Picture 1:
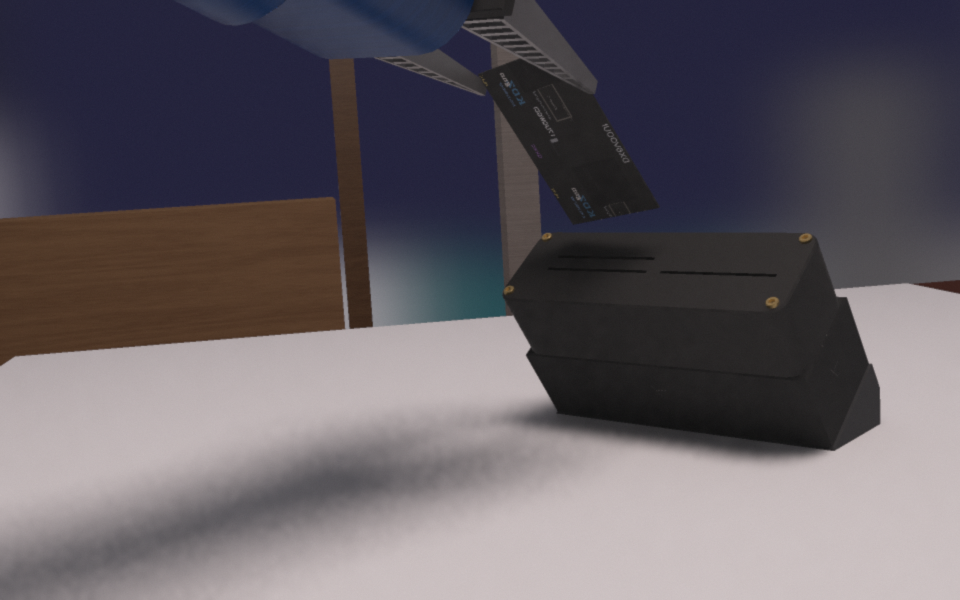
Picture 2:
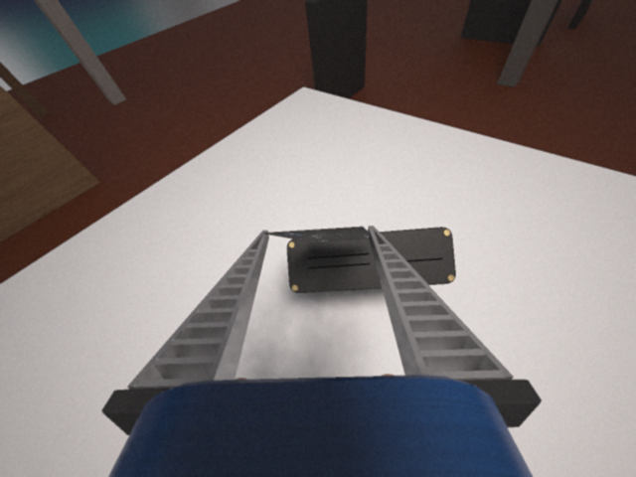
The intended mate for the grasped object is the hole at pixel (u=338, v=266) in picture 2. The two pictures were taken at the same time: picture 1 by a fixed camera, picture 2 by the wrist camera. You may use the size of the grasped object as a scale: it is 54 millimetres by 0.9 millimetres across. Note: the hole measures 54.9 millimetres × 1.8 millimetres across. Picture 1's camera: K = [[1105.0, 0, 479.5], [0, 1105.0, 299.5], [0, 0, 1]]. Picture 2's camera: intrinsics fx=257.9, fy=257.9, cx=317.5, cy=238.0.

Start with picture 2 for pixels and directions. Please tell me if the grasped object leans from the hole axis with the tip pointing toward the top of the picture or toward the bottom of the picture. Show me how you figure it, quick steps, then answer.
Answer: Tip at (342, 240)
50 mm back along its center line: (327, 235)
If it were straight, that would be at (343, 239)
The difference has a component of 3.9 px toward the top of the picture
At about 1.54 px/mm, that's 3.9 / 1.54 = 2.5 mm
Its tail end leans asin(2.5 / 50) = 3° that way, so its tip points toward the bottom of the picture
Answer: down
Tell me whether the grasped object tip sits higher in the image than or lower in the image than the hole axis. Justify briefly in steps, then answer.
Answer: Tip at (342, 240), hole at (338, 266)
Gap along the axis ≈ 13.6 mm
Pushed straight in, it lands at (342, 240)
Its miss has a component of 25.3 px toward the top of the picture
Scale that way ≈ 1.13 px/mm
Offset = 25.3 / 1.13 = 22.4 mm
Answer: higher
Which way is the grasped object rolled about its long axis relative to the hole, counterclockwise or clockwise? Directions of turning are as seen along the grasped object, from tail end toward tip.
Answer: clockwise
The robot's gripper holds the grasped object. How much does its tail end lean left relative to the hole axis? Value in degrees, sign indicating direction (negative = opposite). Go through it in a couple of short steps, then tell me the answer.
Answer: Tip at (342, 240)
50 mm back along its center line: (327, 235)
If it were straight, that would be at (343, 239)
The difference has a component of 15.9 px left
At about 1.55 px/mm, that's 15.9 / 1.55 = 10.3 mm
Its tail end leans asin(10.3 / 50) = 12° that way, so its tip points right
Answer: 12
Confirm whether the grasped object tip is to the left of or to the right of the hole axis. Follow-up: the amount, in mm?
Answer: 3.3 mm right
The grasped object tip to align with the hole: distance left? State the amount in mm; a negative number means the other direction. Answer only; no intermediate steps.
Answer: 3.3
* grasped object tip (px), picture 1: (614, 216)
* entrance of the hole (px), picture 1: (595, 270)
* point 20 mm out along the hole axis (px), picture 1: (579, 237)
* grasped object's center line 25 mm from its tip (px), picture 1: (587, 172)
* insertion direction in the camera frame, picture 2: [0.08, 0.02, 1.00]
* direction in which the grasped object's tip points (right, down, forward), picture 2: [0.29, 0.07, 0.96]
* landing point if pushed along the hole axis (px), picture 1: (625, 238)
